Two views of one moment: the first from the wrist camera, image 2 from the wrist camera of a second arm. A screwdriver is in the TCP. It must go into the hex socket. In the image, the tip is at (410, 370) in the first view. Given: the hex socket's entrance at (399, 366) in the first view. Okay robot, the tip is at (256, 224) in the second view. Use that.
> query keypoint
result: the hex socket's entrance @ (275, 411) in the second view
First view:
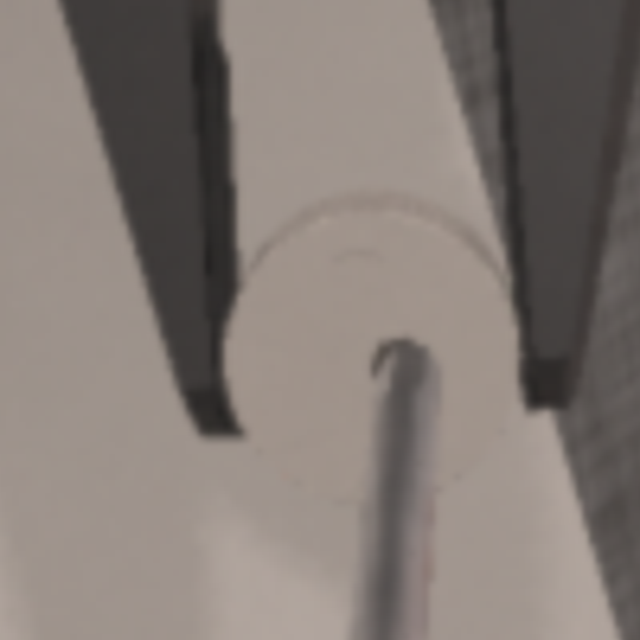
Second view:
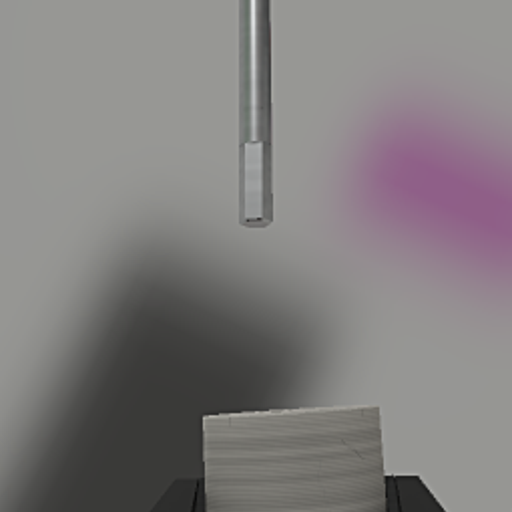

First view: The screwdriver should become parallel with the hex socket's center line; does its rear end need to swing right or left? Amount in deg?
1° right
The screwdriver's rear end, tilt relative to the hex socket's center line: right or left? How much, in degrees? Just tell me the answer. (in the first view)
1° left
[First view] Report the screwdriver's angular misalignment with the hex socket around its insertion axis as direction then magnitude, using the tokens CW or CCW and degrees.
CW 11
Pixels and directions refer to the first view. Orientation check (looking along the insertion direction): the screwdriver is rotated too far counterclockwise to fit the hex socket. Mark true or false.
False
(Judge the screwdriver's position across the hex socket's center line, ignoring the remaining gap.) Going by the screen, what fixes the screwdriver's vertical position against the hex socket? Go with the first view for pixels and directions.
Bring it lower
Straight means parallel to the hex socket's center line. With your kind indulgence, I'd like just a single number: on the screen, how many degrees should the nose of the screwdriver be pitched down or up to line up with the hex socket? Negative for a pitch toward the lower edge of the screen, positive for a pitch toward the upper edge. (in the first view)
-8°
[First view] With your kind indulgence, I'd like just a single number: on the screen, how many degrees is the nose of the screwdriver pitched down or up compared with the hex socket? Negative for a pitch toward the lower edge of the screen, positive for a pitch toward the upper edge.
+8°
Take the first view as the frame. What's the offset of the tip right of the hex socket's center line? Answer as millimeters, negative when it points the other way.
0.9
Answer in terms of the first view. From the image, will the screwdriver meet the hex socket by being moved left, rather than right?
Yes
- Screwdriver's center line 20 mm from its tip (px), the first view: (402, 467)
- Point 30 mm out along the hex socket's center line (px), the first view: (396, 439)
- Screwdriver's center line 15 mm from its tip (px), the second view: (255, 110)
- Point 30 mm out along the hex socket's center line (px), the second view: (263, 164)
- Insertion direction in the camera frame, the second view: [0.06, 0.96, -0.27]
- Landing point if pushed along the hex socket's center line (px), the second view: (264, 412)
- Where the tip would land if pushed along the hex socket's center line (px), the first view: (412, 322)
